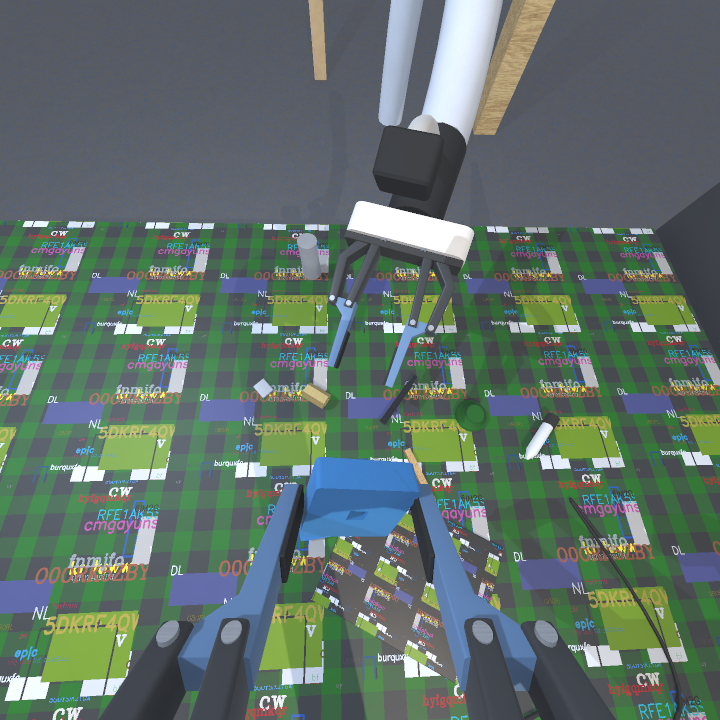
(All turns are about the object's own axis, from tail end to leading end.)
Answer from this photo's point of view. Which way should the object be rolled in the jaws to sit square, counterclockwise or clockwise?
Counterclockwise
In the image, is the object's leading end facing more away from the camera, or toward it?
Away
